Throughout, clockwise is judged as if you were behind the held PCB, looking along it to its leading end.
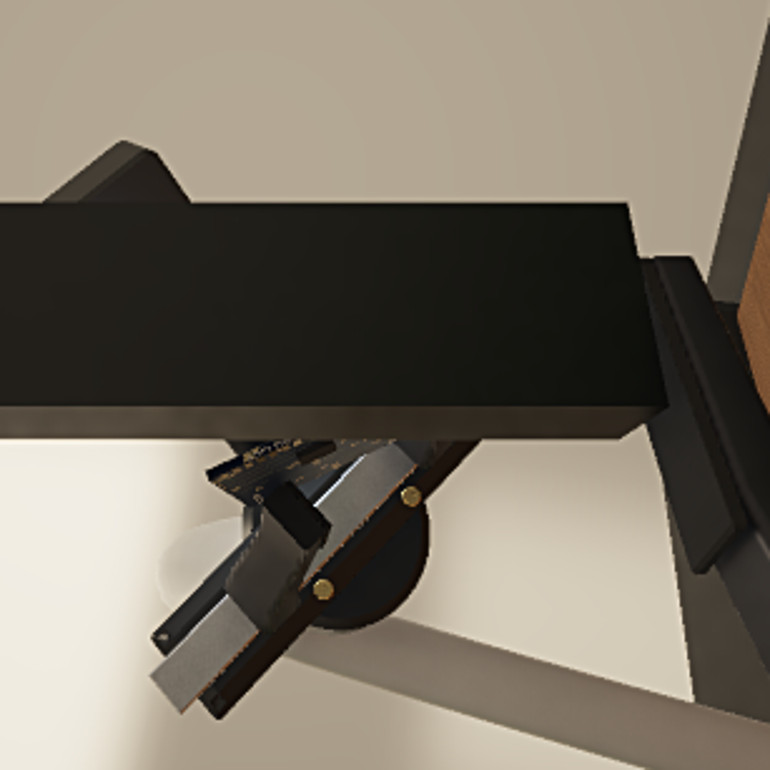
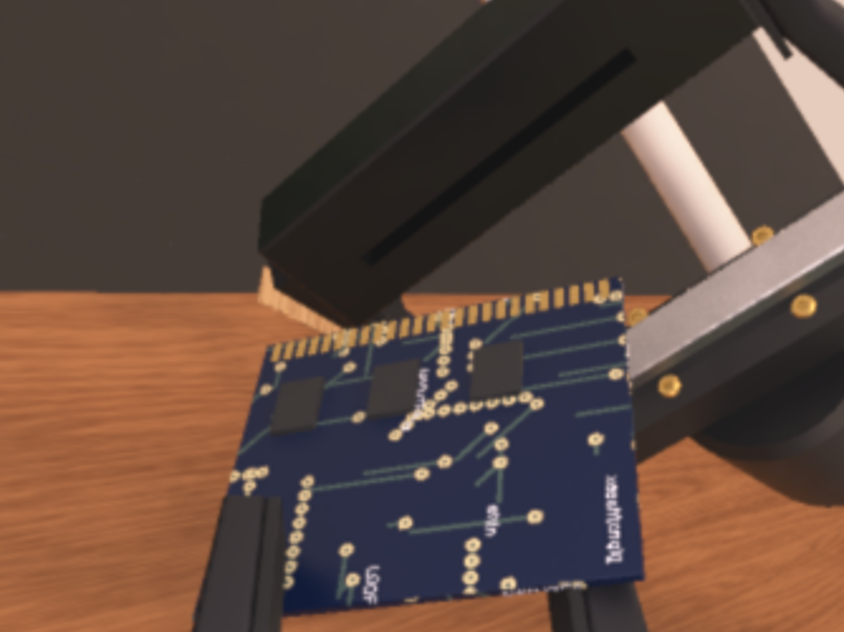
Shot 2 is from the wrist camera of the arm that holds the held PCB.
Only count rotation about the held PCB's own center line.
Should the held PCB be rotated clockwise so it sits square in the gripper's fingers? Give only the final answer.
yes
